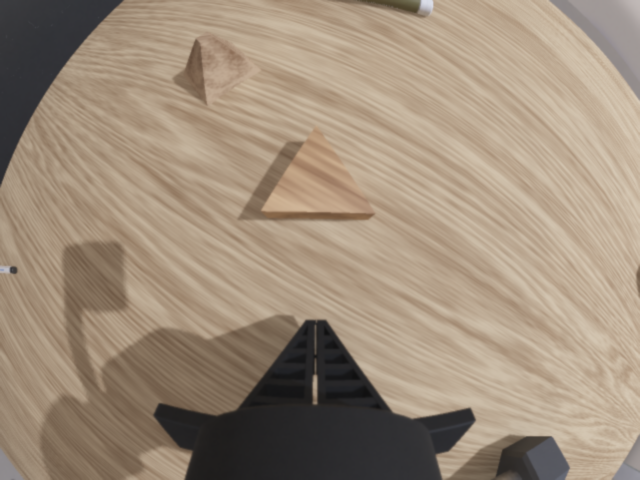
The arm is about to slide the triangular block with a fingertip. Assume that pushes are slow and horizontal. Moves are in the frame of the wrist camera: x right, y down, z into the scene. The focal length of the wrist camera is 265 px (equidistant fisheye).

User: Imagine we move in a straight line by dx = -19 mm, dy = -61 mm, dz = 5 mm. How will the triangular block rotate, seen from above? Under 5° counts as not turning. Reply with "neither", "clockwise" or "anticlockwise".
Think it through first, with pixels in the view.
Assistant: The push goes from (315, 334) to (274, 199).
In the view, it goes mostly up.
The center of mass is at (317, 186).
The push's line passes left of the center of mass.
Pushing up, left of the center of mass, turns it clockwise.
Answer: clockwise

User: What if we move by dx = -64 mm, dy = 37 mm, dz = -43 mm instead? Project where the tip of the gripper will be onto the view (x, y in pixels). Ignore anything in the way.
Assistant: (155, 437)

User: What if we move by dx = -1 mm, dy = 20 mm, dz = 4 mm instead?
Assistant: (314, 367)

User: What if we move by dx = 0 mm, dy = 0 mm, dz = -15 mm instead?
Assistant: (315, 347)
